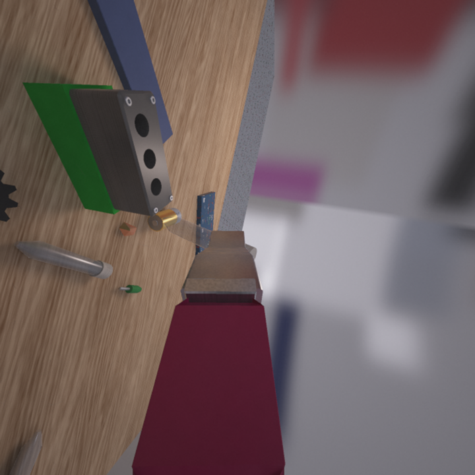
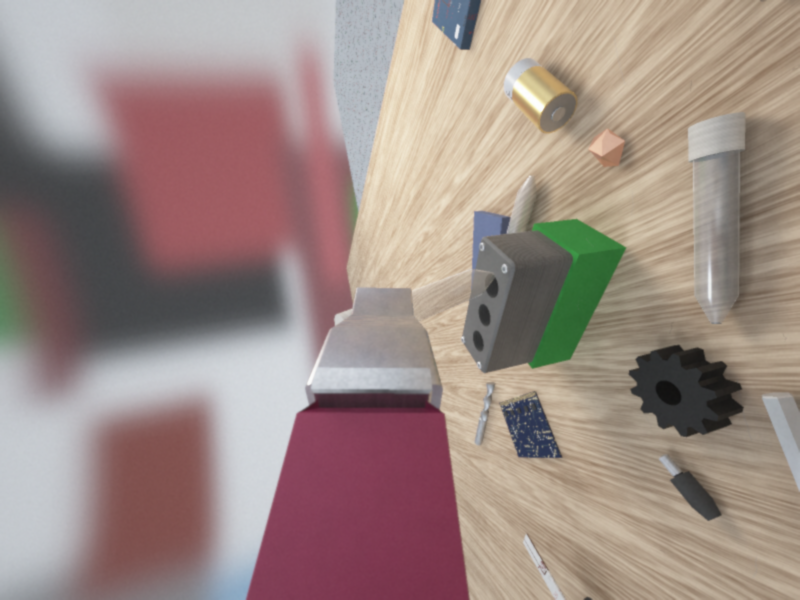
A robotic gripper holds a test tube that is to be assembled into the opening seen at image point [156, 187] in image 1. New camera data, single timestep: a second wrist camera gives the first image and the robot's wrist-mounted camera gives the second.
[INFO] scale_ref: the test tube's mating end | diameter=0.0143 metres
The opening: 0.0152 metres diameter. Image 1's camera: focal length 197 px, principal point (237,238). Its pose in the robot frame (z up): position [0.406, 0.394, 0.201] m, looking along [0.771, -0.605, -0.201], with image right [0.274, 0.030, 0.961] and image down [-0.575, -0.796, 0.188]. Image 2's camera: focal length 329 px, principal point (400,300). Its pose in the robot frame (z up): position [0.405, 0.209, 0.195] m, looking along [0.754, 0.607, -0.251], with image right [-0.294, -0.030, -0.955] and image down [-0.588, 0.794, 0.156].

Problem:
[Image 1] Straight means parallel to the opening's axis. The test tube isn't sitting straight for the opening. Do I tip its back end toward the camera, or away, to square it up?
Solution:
Away

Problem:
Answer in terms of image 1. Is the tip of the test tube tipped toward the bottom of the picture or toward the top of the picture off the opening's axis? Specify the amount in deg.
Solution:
9.1 degrees up

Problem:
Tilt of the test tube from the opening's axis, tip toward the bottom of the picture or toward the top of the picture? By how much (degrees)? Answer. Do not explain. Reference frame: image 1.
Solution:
9.1 degrees up

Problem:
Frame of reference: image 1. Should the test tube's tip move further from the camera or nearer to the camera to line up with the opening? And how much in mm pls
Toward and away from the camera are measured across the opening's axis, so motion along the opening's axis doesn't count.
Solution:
4 mm further

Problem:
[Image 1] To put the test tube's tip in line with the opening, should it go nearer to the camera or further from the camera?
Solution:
further

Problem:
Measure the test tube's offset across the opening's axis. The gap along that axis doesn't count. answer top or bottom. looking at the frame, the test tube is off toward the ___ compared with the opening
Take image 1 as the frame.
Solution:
bottom

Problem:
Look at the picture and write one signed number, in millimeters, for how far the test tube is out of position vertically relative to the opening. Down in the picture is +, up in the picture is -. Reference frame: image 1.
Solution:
+27 mm
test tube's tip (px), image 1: (164,219)
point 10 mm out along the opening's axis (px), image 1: (166,188)
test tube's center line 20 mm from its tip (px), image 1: (180,227)
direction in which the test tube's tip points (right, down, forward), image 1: [-0.84, -0.35, 0.41]
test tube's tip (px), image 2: (492,275)
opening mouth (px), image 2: (491,285)
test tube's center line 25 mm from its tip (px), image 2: (456,289)
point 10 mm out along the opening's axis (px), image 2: (476,288)
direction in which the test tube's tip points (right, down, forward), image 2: [0.83, -0.31, 0.46]
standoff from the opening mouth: 14 mm
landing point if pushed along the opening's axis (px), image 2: (515,271)
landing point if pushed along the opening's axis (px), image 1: (149,217)

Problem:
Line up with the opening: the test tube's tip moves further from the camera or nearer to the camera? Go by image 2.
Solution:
further

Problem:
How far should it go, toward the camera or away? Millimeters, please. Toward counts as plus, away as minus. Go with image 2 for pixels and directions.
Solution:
-26 mm
